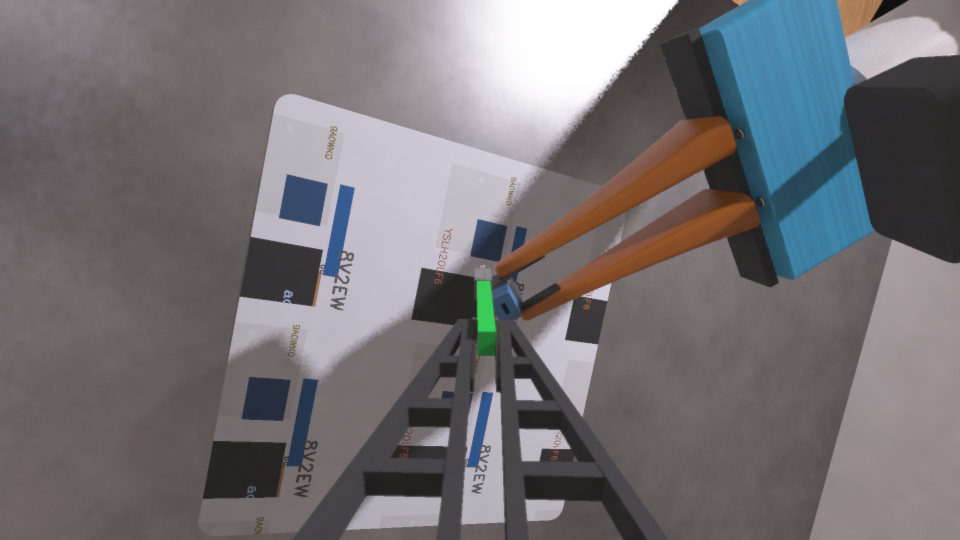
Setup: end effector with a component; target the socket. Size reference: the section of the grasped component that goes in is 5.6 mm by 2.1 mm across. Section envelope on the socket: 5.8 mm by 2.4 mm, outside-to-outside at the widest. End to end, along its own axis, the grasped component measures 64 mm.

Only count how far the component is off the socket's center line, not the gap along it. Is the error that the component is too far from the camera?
No
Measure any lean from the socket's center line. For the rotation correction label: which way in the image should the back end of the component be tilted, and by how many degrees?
Left, 2°
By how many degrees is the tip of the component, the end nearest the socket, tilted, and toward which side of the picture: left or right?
2° to the left
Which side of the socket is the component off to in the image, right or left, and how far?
Left, 9.5 mm
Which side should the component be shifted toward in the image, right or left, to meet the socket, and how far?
Right, 9.5 mm
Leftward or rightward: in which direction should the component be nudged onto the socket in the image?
Rightward
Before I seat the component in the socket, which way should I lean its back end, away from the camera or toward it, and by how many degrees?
Away from the camera, by 2 degrees.
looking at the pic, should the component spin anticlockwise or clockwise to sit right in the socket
anticlockwise
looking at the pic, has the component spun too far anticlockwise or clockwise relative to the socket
clockwise
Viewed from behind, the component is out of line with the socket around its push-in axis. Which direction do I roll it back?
Counterclockwise
